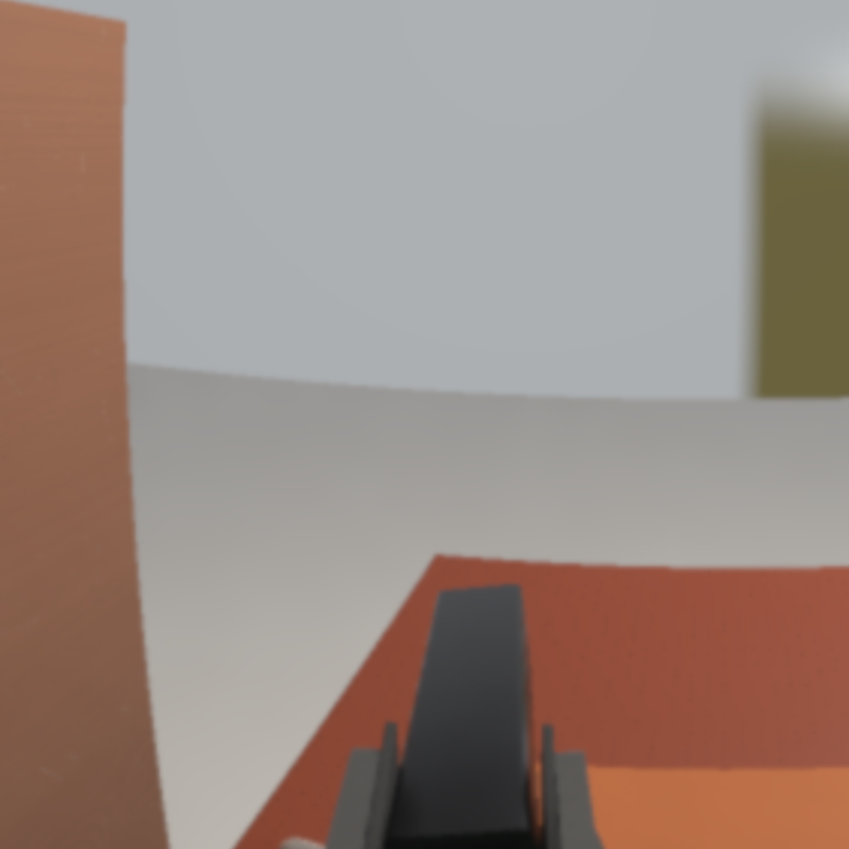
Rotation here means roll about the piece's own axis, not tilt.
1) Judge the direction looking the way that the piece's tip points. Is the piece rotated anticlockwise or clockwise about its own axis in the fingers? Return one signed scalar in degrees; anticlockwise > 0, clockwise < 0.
+7
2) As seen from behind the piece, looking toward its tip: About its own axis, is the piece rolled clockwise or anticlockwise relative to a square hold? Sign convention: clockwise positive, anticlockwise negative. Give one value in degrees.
-7
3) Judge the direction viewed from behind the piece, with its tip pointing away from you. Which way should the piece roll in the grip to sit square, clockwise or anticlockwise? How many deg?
7 degrees clockwise
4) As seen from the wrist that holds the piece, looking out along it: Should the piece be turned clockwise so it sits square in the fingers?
Yes
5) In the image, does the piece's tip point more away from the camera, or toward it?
Away
